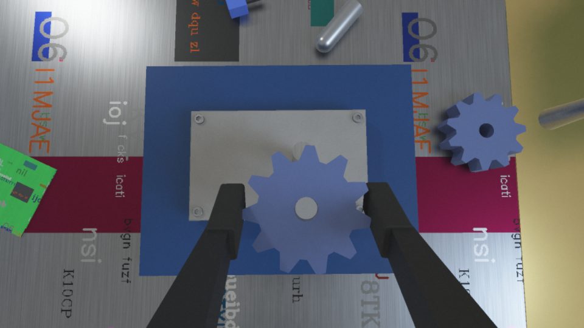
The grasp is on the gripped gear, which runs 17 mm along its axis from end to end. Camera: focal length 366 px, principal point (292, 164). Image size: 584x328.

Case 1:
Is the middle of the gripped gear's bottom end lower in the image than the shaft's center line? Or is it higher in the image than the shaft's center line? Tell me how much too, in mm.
Lower, 28.2 mm
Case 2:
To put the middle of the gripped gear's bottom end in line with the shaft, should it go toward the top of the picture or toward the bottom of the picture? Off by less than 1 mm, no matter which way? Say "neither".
Up
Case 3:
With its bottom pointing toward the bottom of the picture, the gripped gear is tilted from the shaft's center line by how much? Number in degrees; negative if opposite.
-1
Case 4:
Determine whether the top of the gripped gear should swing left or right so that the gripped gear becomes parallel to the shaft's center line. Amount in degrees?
Right, 2°
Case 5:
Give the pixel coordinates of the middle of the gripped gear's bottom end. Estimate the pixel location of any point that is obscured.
(306, 208)
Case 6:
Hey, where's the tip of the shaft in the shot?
(302, 151)
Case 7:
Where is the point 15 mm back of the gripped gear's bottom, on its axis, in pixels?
(306, 209)
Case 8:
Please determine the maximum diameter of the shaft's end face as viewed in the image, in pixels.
20 px
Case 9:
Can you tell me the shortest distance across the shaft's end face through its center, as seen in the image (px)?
20 px
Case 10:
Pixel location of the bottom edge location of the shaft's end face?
(302, 161)
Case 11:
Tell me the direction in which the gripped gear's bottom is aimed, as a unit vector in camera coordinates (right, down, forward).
[0.04, 0.09, 1.00]
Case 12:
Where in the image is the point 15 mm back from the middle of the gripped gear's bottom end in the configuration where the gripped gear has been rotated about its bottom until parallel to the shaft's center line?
(307, 208)
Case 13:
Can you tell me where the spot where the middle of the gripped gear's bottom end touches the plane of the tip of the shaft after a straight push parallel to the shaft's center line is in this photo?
(305, 208)
